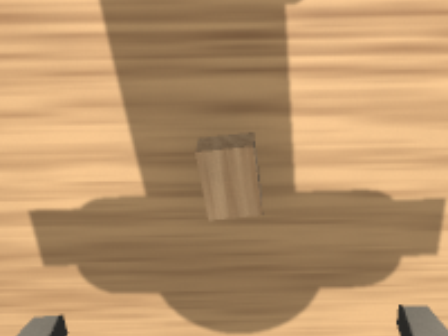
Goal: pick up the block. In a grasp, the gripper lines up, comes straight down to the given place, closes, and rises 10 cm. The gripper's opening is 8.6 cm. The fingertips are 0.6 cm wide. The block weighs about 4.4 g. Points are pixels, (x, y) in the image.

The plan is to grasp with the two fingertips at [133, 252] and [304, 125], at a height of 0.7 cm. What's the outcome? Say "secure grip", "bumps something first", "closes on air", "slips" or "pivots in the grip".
secure grip
